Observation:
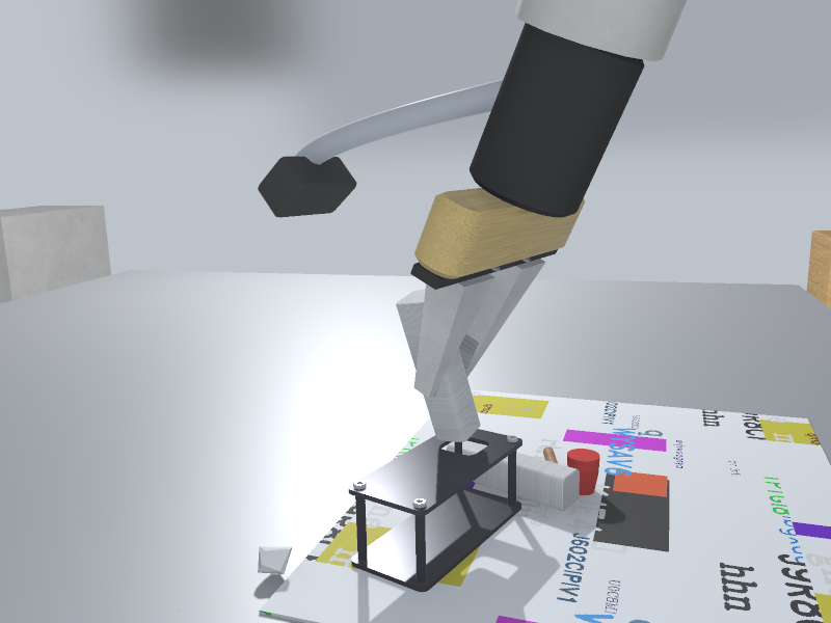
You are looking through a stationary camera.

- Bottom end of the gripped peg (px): [458, 432]
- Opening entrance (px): [464, 445]
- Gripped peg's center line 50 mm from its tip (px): [436, 355]
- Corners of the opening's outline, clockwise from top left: [435, 447], [457, 434], [492, 442], [471, 456]
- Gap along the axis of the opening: 6.9 mm
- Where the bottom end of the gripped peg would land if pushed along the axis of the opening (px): [459, 443]
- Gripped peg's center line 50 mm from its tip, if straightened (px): [458, 349]

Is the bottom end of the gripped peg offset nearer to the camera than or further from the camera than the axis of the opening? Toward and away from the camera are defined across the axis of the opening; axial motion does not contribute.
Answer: Further

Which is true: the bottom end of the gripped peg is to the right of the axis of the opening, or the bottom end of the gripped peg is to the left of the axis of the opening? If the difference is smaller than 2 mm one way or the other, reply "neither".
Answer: Left

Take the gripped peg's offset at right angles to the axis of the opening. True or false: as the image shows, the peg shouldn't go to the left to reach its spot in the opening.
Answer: True

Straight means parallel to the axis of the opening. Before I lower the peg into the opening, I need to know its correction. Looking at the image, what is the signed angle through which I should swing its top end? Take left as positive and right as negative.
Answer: -14°

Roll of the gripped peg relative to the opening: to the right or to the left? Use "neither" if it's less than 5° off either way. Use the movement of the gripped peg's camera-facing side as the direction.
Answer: neither

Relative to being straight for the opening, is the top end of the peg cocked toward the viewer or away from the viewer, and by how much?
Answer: Toward the viewer, 6°
